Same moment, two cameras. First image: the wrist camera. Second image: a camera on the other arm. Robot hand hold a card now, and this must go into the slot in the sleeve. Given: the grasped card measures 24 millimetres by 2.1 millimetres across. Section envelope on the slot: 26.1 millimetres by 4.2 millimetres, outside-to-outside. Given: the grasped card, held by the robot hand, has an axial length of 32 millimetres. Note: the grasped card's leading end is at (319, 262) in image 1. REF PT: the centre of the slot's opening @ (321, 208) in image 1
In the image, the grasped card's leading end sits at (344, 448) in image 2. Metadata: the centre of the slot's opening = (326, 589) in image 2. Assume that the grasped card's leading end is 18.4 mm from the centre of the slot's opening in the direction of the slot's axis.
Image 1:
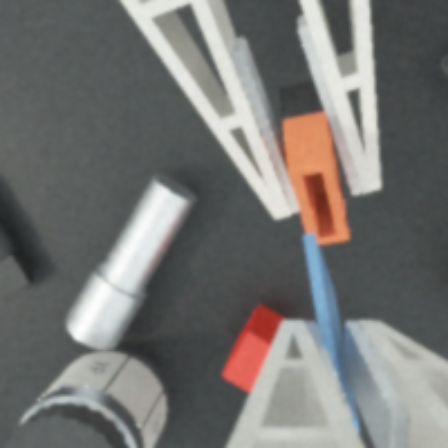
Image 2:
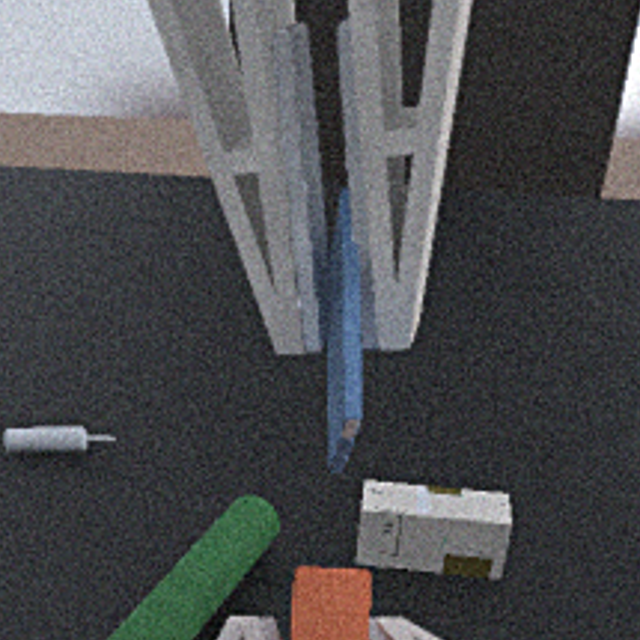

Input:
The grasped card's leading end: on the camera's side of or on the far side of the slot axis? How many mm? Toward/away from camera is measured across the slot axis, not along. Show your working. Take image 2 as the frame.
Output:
Image 2: leading end at (344, 448), slot at (326, 589)
Image 1: leading end at (319, 262), slot at (321, 208)
Let g be the gap along the axis, d the offset away from image 2's camera, and s the offset to the right in image 2
s ≈ 1.7 mm
In image 2 it looks 19.4 mm out along the axis: 0.98 g - 0.18 d = 19.4
In image 1 it looks 11.0 mm out along the axis: 0.83 g + 0.56 d + 0.01 s = 11.0
Solving: g = 18.4 mm, d = -7.6 mm
Answer: Camera's side, 7.6 mm
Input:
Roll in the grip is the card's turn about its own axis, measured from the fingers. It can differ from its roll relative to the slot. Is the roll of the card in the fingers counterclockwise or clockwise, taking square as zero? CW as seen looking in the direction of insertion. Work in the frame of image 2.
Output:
Counterclockwise
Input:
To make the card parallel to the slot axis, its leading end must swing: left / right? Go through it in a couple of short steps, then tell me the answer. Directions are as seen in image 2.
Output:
Leading end at (344, 448)
30 mm back along its center line: (341, 248)
If it were straight, that would be at (350, 248)
The difference has a component of 9.3 px left
At about 7.07 px/mm, that's 9.3 / 7.07 = 1.3 mm
Its rear end leans asin(1.3 / 30) = 2° that way, so its leading end points right
Answer: Left
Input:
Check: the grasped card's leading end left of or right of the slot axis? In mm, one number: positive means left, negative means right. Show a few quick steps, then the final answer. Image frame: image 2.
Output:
Leading end at (344, 448), slot at (326, 589)
Gap along the axis ≈ 18.4 mm
Pushed straight in, it lands at (339, 579)
Its miss has a component of 12.7 px right
Scale that way ≈ 7.33 px/mm
Offset = 12.7 / 7.33 = 1.7 mm
Answer: -1.7
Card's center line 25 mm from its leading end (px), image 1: (339, 377)
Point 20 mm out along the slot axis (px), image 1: (331, 286)
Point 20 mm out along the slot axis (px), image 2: (331, 454)
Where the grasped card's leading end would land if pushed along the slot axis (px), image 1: (309, 189)
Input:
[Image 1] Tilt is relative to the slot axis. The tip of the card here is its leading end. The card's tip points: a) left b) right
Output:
a
